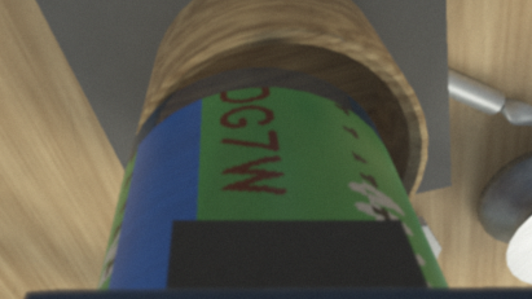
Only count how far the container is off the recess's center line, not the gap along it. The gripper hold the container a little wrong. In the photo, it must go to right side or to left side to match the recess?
Right side

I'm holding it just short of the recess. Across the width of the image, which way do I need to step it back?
To the right.
